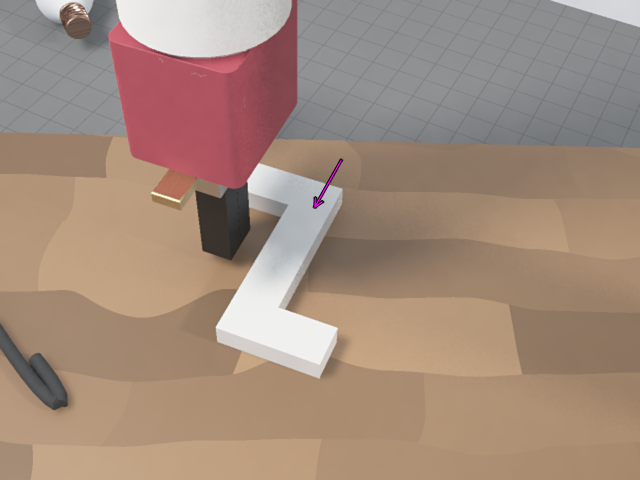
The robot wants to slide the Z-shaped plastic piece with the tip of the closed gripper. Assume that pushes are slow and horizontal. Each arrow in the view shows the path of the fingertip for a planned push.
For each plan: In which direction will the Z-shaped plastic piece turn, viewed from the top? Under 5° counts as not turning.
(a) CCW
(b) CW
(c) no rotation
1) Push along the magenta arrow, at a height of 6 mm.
c
